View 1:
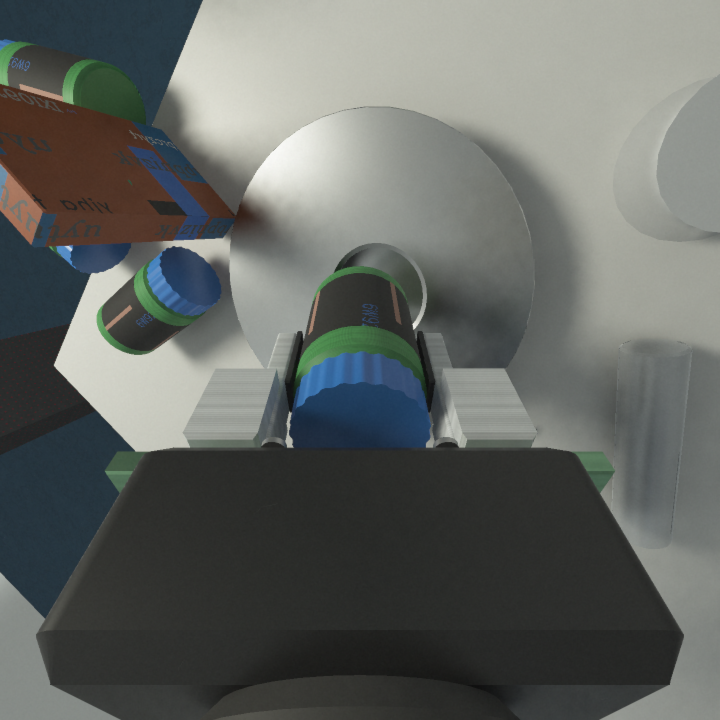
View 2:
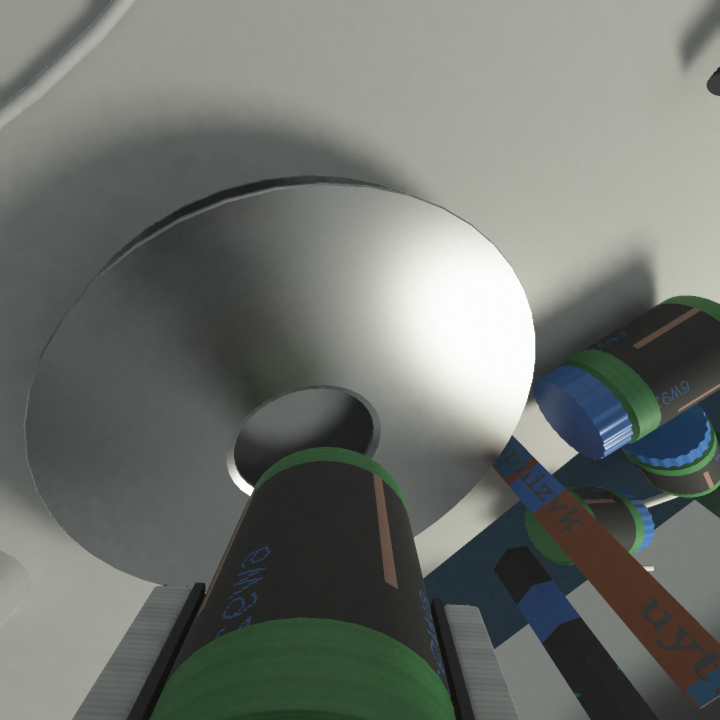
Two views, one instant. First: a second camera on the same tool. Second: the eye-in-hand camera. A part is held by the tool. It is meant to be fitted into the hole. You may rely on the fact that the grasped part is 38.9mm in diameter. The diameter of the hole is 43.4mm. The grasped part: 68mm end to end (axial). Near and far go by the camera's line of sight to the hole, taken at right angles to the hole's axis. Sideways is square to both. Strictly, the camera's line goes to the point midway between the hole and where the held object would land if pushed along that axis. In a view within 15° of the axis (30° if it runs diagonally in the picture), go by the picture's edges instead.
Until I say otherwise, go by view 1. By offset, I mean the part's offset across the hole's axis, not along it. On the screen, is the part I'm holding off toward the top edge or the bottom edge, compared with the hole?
bottom
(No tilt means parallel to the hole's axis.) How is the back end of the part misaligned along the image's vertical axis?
Tilted down
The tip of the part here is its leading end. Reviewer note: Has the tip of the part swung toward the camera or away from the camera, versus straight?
The tip has swung 7.5° away from the camera.
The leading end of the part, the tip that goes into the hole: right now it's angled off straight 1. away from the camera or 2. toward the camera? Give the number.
1
